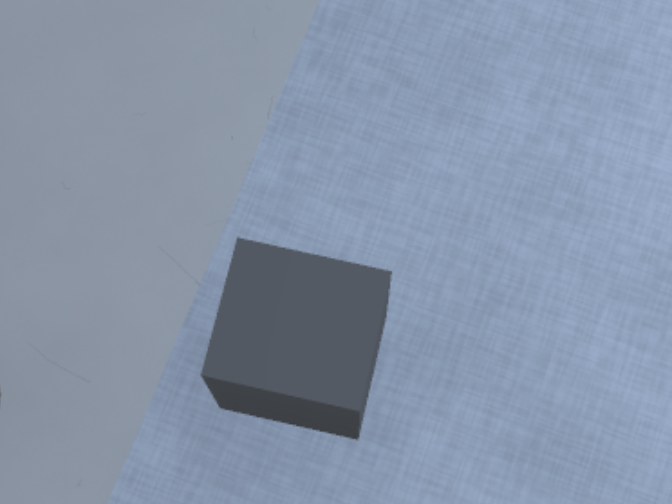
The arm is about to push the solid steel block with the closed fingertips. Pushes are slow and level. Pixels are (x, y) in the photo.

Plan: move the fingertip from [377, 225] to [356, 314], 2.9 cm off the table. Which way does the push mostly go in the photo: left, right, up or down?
down

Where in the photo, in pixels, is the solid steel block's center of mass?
[300, 344]

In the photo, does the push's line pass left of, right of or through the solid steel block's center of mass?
Right of it

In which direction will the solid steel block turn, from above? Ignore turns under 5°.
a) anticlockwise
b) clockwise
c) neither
b
